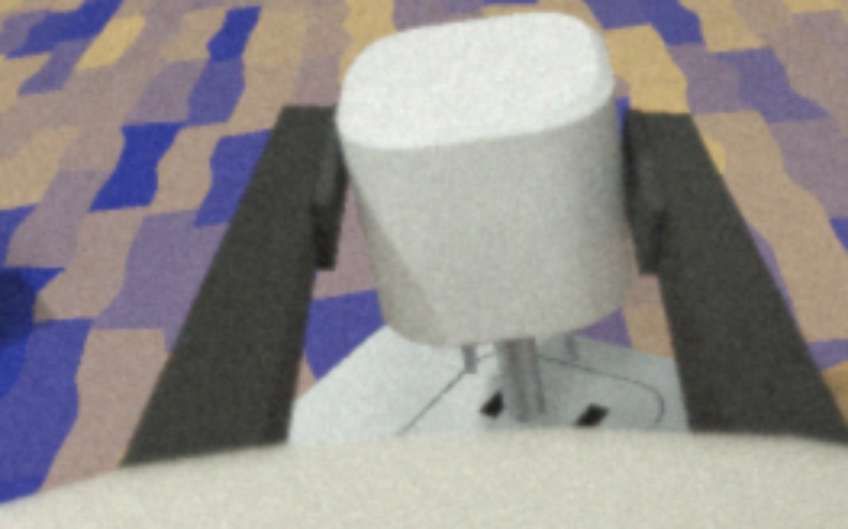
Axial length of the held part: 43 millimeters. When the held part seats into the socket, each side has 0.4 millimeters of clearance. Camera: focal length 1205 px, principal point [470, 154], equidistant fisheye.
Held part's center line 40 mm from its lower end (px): [476, 93]
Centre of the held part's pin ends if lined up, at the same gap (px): [518, 384]

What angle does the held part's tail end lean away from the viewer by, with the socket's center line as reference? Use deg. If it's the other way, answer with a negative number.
-4

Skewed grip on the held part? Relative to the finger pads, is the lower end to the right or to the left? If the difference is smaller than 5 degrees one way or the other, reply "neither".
Right
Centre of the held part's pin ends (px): [523, 380]
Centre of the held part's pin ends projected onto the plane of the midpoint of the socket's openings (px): [528, 429]
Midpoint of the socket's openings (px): [523, 433]
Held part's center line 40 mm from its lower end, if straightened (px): [491, 80]
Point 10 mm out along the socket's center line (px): [516, 370]
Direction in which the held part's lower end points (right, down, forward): [0.15, 0.86, 0.49]
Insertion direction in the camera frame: [0.11, 0.90, 0.43]
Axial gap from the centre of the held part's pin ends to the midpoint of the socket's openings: 7.9 mm

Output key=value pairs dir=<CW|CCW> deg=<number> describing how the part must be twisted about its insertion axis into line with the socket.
dir=CW deg=33

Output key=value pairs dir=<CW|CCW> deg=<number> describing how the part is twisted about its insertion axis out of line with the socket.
dir=CCW deg=33

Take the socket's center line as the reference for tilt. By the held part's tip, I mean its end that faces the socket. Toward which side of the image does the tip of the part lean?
Right

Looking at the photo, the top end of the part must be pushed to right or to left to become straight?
right
